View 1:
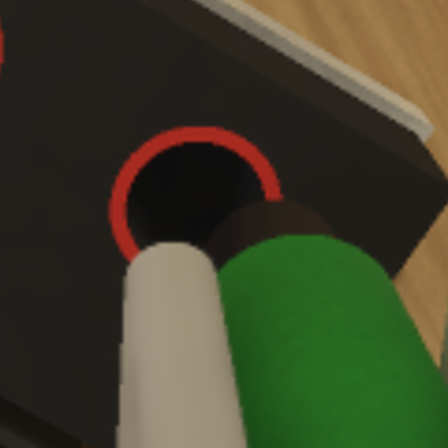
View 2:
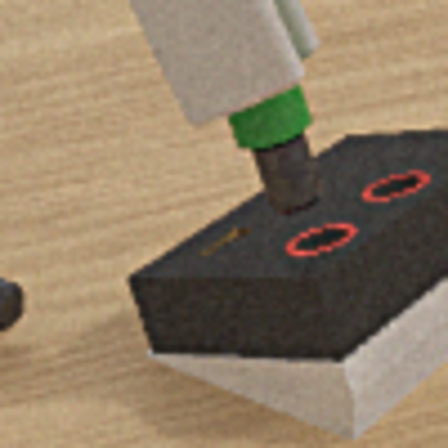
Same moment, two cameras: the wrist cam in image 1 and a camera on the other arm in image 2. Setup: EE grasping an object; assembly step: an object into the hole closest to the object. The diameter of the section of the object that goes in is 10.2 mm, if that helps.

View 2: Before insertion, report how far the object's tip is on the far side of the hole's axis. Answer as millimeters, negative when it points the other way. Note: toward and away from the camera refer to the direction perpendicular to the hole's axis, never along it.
-4

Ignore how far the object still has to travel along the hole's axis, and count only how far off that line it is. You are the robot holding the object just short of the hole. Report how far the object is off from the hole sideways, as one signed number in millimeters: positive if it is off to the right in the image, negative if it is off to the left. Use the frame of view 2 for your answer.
-2 mm

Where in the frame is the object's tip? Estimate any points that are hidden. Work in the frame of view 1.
[268, 258]

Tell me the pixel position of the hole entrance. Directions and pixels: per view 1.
[195, 208]

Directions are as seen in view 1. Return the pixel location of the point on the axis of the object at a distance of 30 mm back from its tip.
[338, 442]

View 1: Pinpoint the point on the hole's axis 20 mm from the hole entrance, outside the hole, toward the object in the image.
[221, 299]

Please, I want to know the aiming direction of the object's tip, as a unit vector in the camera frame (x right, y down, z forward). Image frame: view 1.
[-0.01, -0.39, 0.92]

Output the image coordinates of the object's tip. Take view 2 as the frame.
[299, 205]

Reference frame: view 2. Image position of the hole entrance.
[320, 239]

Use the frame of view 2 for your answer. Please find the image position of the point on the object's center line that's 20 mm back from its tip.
[263, 101]

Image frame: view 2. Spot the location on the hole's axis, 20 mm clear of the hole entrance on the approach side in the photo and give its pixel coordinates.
[290, 137]

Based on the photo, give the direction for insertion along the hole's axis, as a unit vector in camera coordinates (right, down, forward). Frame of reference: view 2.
[0.27, 0.88, 0.40]

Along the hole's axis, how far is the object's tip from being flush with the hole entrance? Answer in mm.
9 mm

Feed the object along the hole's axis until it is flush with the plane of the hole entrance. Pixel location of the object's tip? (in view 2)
[313, 249]

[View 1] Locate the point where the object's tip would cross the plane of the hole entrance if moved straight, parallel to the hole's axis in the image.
[254, 221]
